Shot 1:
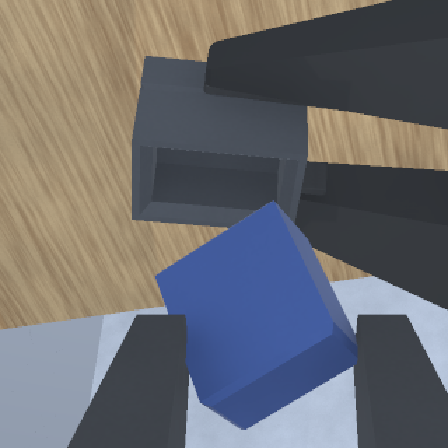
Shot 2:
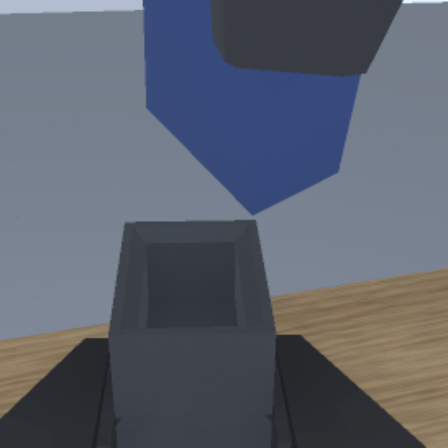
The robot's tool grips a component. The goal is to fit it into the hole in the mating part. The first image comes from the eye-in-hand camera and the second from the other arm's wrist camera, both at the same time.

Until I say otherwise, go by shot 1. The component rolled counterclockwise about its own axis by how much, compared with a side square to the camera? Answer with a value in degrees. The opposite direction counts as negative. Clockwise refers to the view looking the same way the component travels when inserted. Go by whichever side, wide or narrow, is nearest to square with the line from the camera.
15
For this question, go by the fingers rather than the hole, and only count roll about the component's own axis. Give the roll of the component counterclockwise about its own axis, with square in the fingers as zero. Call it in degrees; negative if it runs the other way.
27
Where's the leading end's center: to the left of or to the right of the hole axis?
right
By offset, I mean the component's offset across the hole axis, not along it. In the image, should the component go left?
Yes
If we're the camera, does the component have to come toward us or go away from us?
away from us
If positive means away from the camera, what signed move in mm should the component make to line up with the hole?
+6.0 mm
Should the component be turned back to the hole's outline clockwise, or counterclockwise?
clockwise
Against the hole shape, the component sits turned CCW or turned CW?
CCW
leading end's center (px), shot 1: [230, 252]
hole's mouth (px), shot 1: [216, 188]
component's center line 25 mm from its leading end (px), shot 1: [284, 377]
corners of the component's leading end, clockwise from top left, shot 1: [161, 270], [269, 202], [297, 234], [195, 298]
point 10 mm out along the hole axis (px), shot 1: [213, 230]
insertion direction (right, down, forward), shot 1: [0.01, -0.76, 0.64]
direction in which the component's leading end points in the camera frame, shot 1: [-0.34, -0.73, 0.60]
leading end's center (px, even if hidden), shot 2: [238, 145]
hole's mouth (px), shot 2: [191, 270]
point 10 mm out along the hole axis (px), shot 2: [190, 205]
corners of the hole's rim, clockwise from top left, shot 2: [145, 231], [235, 230], [246, 317], [137, 319]
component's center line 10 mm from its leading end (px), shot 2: [244, 79]
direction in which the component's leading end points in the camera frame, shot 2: [-0.03, 0.65, 0.76]
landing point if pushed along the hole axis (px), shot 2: [236, 280]
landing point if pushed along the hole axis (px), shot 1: [235, 166]
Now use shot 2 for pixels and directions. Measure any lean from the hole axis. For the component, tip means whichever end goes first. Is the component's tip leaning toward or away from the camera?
It's leaning away from the camera.
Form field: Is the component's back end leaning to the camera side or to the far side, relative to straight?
The back end leans 20° to the camera side.
